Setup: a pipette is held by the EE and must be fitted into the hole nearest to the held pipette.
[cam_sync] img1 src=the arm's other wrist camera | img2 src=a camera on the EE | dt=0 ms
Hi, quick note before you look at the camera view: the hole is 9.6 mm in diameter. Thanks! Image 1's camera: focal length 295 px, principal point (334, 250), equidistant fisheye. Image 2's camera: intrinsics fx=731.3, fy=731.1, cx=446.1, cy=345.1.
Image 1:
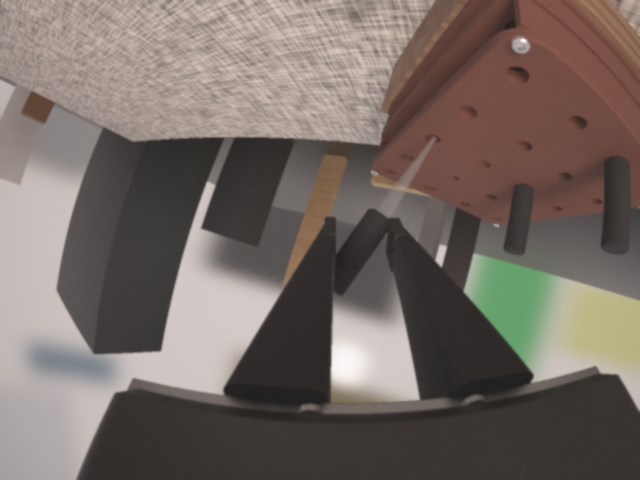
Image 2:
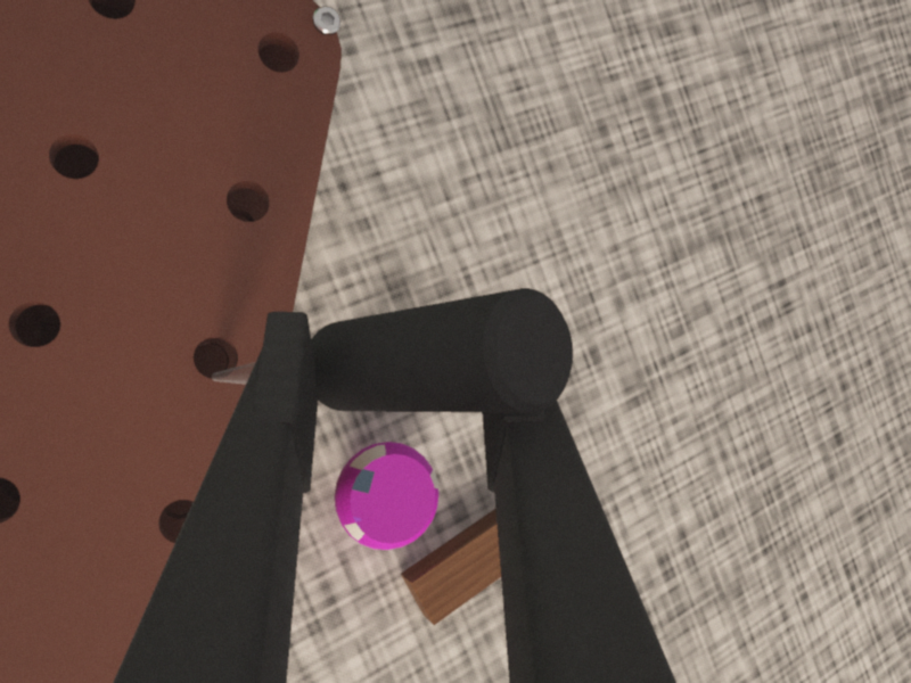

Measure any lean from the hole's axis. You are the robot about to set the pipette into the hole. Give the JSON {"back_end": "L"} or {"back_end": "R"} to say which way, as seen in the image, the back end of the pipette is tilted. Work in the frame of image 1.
{"back_end": "L"}
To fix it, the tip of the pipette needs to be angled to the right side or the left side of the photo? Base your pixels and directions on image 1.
It needs to be angled to the left side.
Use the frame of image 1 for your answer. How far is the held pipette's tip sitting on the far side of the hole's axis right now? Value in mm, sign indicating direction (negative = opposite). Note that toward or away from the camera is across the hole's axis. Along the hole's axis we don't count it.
-4.2
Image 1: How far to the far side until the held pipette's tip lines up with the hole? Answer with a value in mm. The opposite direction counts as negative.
4.2
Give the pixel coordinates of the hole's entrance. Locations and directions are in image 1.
(432, 138)
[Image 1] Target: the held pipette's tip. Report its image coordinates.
(434, 137)
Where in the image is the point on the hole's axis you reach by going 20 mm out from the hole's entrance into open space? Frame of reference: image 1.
(425, 169)
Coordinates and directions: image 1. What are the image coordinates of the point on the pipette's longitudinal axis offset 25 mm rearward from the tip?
(411, 171)
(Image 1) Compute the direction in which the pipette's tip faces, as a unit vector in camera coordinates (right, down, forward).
[0.58, -0.82, 0.02]
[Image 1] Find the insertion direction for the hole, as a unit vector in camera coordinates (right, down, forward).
[0.29, -0.95, 0.06]
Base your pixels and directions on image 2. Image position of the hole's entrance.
(215, 357)
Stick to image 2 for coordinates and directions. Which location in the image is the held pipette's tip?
(215, 377)
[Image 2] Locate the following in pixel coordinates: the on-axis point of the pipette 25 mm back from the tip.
(263, 372)
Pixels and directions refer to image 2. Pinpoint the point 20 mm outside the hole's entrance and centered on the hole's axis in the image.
(221, 355)
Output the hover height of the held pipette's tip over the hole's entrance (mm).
1.4
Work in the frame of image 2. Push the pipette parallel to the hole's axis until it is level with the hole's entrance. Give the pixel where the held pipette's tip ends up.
(215, 377)
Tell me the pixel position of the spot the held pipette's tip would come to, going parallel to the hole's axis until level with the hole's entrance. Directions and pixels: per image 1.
(435, 135)
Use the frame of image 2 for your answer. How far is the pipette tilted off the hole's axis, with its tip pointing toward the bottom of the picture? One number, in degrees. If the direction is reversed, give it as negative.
2
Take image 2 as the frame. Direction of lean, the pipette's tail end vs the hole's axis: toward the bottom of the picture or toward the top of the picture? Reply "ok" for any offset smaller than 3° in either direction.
ok
